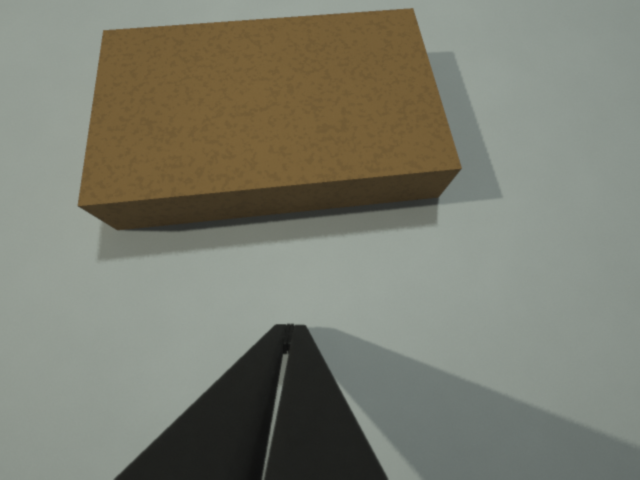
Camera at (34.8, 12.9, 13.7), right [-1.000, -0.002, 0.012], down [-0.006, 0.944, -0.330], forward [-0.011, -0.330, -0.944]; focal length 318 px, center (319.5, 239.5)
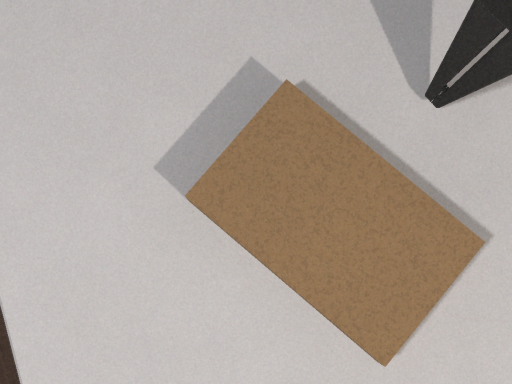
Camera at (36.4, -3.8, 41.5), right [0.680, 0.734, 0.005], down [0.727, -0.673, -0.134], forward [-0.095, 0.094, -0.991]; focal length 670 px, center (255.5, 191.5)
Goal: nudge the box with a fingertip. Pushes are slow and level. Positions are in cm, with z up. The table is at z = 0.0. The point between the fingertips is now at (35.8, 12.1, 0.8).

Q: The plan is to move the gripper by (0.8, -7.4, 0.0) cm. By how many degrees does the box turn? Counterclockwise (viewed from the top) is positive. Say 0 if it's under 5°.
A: 0

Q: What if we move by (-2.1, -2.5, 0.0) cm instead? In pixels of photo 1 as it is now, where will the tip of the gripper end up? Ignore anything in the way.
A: (343, 265)

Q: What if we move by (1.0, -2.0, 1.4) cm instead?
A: (261, 269)

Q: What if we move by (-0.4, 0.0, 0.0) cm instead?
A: (300, 328)
